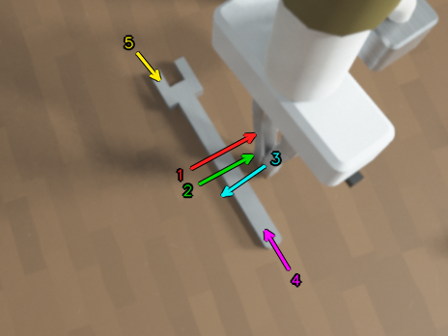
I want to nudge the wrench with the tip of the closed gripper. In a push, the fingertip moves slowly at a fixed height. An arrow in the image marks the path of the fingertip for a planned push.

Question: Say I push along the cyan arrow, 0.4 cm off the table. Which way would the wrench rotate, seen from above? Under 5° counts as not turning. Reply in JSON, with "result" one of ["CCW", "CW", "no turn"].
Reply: {"result": "CW"}
